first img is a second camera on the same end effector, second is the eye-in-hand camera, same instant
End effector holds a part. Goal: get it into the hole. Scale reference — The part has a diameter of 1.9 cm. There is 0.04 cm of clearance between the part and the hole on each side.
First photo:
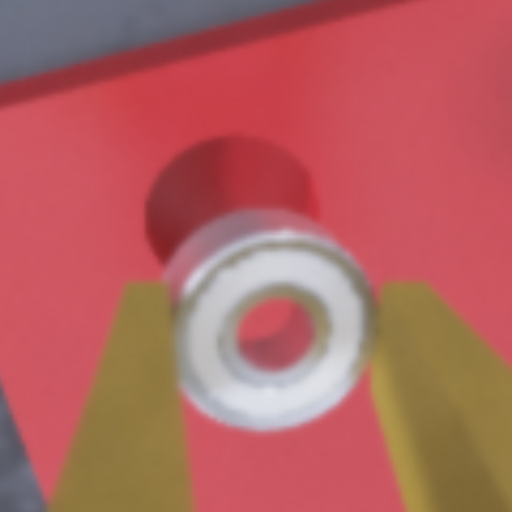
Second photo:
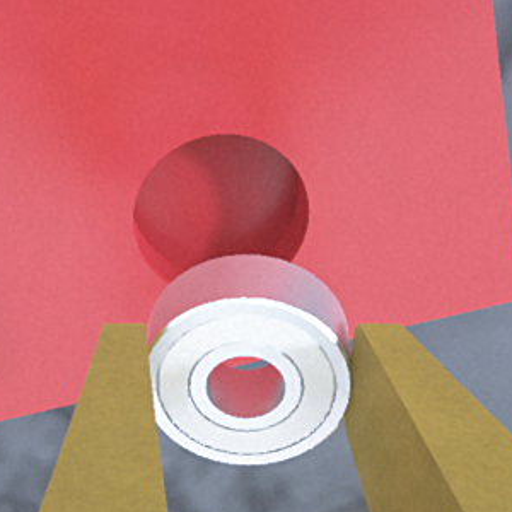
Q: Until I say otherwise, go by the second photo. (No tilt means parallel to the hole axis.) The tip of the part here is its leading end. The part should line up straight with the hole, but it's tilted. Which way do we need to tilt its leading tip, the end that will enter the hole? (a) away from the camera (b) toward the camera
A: a
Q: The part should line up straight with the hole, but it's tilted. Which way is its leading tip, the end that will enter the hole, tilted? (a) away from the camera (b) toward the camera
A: b
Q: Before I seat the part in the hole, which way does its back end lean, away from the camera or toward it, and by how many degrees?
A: Away from the camera, by 5.2 degrees.
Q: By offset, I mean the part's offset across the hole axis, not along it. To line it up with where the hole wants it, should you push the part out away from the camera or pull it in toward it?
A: Pull in
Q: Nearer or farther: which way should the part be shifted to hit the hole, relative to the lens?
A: Nearer
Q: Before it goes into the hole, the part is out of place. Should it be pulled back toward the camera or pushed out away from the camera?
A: Pulled back
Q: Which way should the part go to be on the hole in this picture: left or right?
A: right
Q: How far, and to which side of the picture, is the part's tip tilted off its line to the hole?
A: 9.0° to the right
